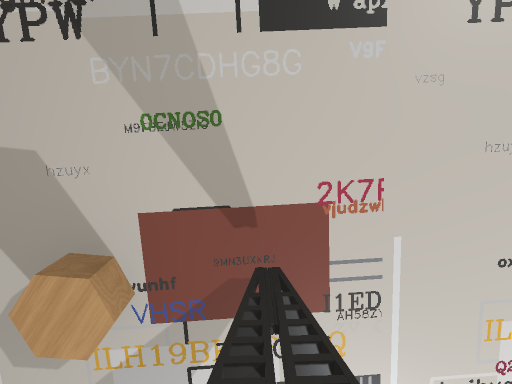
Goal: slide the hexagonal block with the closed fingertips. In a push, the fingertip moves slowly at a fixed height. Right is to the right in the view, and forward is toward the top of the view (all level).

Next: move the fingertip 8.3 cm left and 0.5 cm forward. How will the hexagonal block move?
It slides, and turns counterclockwise by about 35° (seen from above).

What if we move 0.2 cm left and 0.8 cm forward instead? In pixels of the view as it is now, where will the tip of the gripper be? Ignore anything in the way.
(263, 254)
